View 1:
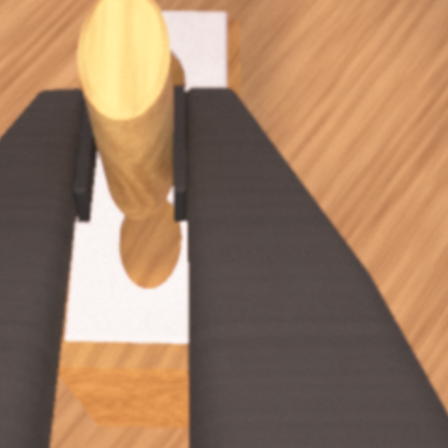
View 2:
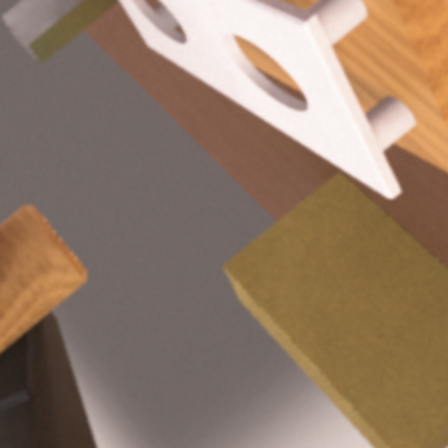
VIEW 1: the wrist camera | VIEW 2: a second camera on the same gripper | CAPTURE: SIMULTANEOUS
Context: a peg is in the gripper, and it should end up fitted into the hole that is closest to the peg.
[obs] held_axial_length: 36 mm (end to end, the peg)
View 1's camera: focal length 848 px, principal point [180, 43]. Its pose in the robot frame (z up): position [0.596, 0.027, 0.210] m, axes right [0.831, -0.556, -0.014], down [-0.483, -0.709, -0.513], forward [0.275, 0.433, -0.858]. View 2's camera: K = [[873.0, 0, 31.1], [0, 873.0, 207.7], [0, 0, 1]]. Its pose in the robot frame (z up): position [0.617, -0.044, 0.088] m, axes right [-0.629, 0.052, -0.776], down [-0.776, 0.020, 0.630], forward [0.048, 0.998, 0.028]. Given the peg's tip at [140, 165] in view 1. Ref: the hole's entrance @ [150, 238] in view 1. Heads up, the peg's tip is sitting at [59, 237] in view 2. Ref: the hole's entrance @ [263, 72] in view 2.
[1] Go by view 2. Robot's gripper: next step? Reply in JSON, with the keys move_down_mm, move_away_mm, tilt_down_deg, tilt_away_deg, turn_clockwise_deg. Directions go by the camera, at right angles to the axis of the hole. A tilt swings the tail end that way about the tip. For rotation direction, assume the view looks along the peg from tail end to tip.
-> {"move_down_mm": 0.0, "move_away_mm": 0.0, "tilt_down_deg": 0, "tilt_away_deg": 1, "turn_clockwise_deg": 2}
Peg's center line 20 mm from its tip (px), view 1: [132, 108]
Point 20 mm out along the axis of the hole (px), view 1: [145, 200]
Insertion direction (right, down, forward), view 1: [0.01, 0.51, 0.86]
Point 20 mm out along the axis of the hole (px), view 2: [146, 166]
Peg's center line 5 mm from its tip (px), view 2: [30, 261]
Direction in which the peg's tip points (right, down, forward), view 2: [0.77, -0.64, -0.01]
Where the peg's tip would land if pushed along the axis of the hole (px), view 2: [263, 72]
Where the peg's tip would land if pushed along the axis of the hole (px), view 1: [150, 238]
